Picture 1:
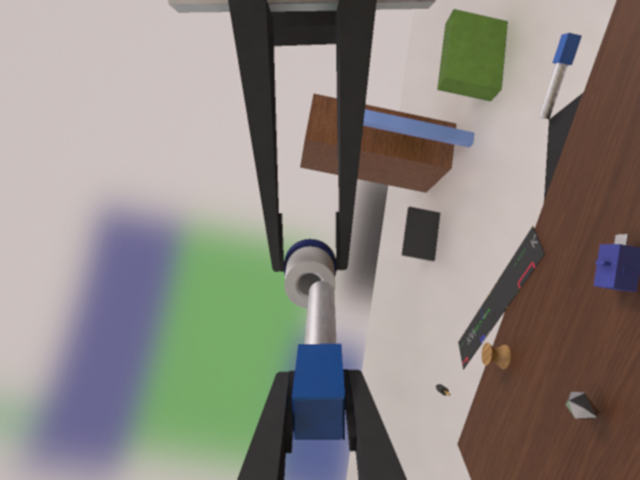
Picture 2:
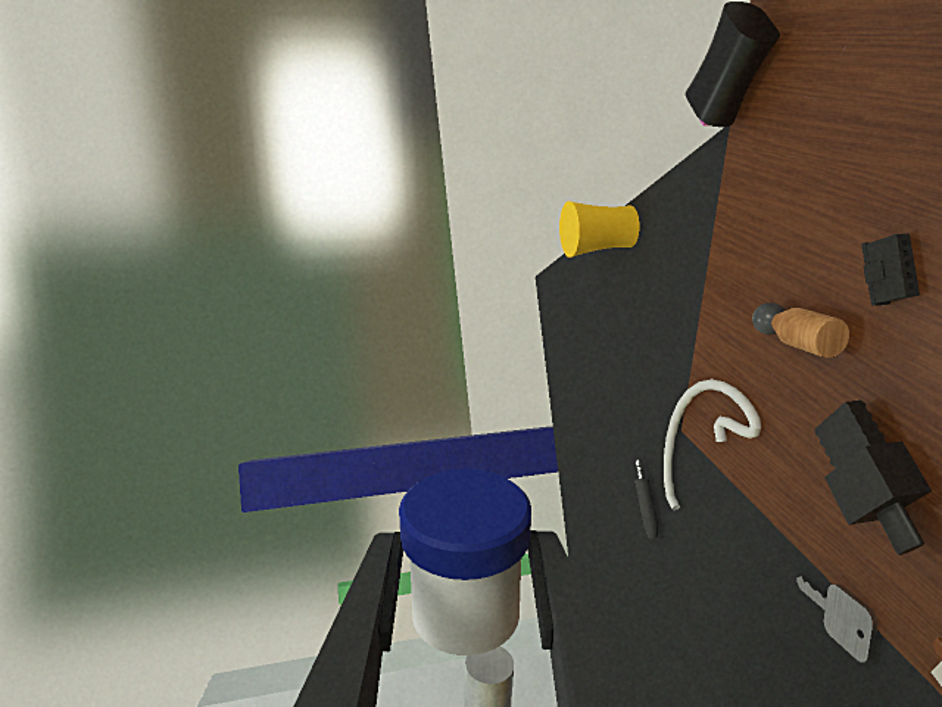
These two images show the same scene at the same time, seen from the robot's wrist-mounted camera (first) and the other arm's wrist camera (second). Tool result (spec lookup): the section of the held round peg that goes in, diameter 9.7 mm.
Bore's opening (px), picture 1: (309, 285)
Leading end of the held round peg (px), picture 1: (321, 292)
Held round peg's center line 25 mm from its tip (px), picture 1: (321, 324)
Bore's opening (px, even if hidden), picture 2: (466, 612)
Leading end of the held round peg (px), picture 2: (489, 663)
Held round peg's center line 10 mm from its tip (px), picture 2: (487, 698)
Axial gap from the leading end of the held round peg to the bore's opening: 12 mm
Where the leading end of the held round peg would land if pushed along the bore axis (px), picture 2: (490, 619)
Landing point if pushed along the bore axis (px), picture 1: (321, 280)
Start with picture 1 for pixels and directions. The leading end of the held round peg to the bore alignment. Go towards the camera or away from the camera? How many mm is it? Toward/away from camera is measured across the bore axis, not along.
2 mm away
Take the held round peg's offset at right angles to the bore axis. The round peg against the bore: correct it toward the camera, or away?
away
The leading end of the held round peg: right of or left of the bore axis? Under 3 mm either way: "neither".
Right
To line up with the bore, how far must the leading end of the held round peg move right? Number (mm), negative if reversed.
-5
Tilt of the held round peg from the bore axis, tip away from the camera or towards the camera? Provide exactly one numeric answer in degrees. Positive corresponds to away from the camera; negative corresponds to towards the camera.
0
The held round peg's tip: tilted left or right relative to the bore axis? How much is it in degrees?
2 degrees right
